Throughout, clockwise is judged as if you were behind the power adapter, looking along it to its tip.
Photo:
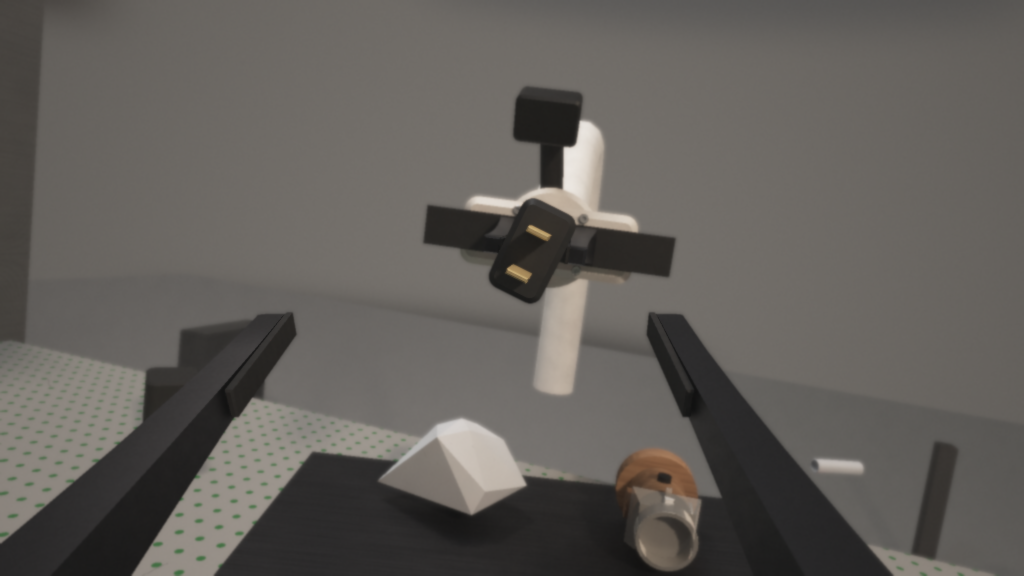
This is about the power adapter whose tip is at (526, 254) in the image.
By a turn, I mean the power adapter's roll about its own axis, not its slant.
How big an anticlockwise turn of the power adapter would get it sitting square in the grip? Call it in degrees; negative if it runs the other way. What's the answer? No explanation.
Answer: -19

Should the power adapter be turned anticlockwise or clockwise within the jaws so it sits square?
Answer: Clockwise

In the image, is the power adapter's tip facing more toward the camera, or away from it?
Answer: Toward
